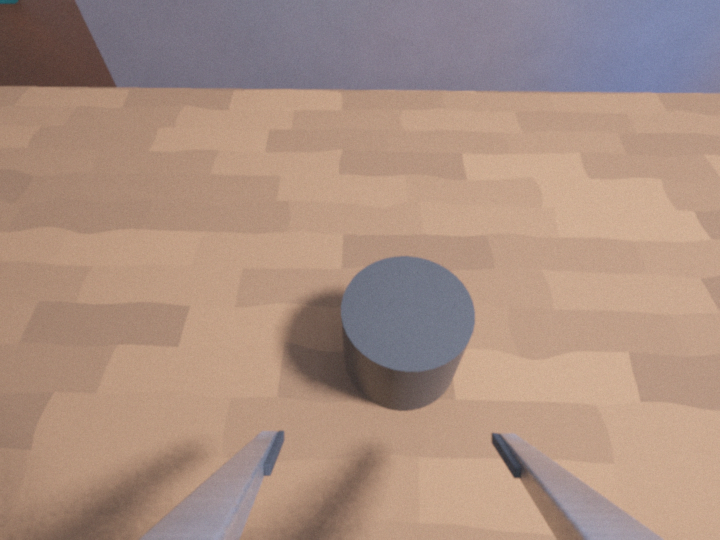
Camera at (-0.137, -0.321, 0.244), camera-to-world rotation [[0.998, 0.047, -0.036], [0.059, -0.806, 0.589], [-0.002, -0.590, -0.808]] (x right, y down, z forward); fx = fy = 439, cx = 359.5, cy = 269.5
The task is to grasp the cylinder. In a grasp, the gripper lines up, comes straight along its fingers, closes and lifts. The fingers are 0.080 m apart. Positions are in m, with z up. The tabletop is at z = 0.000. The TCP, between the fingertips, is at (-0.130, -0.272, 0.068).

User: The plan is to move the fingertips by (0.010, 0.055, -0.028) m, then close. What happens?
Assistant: It's held firmly, and lifts cleanly.
